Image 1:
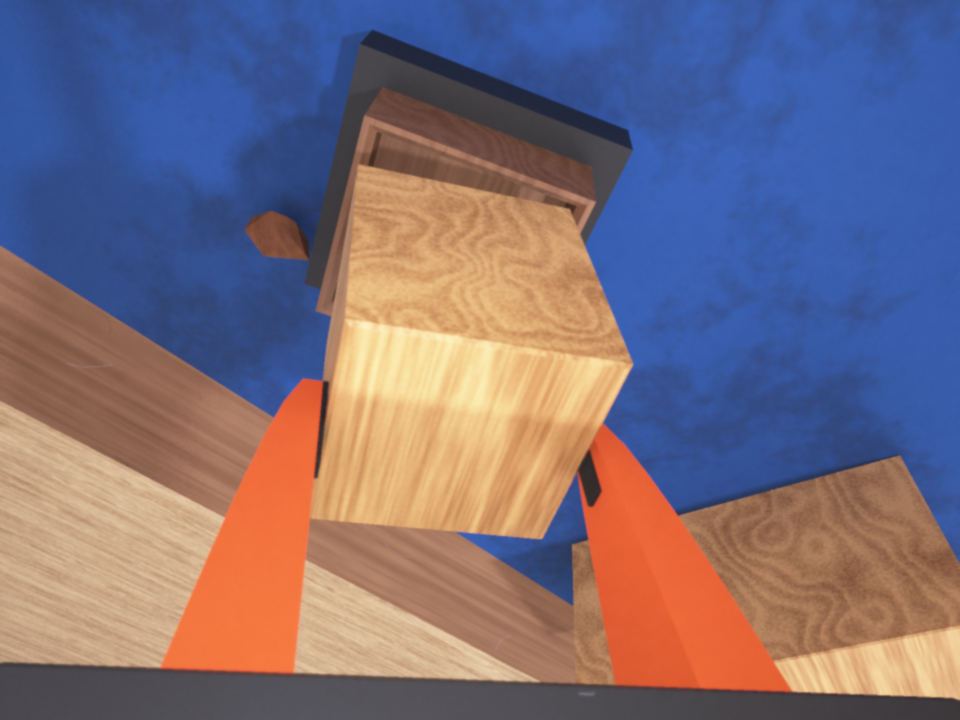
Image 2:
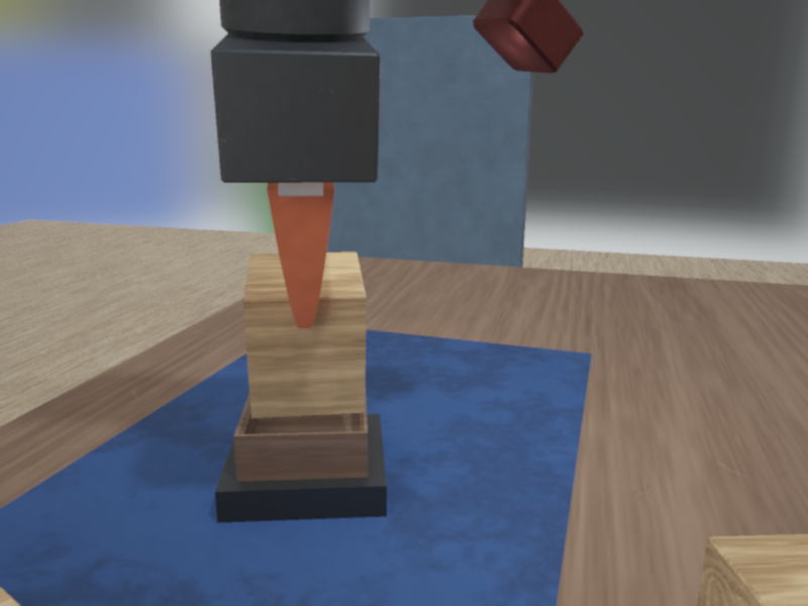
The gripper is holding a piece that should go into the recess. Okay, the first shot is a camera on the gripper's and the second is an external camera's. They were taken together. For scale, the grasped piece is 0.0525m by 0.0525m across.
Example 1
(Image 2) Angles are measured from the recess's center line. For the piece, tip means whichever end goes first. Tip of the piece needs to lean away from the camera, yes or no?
No

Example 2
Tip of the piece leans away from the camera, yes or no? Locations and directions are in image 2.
Yes

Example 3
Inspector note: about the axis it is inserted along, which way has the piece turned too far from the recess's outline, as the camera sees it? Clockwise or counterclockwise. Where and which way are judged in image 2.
counterclockwise

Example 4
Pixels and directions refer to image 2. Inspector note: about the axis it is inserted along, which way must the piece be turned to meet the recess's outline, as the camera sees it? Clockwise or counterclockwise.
clockwise

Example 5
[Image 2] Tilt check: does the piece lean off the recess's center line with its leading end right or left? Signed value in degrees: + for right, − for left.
0
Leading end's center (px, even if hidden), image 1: [442, 276]
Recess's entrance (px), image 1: [445, 260]
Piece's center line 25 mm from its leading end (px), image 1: [447, 334]
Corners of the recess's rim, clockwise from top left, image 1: [375, 134], [576, 209], [503, 363], [329, 305]
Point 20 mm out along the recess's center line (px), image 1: [436, 299]
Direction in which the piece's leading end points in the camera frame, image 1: [-0.10, -0.64, 0.77]
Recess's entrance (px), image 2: [305, 406]
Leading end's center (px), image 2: [307, 386]
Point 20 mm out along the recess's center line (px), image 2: [304, 369]
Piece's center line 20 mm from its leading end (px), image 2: [306, 351]
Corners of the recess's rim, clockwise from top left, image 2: [258, 387], [358, 384], [359, 429], [243, 432]
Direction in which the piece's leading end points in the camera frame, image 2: [-0.04, 0.90, 0.44]
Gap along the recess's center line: 11.1 mm
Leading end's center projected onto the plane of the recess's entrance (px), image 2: [308, 406]
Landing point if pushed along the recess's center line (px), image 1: [447, 255]
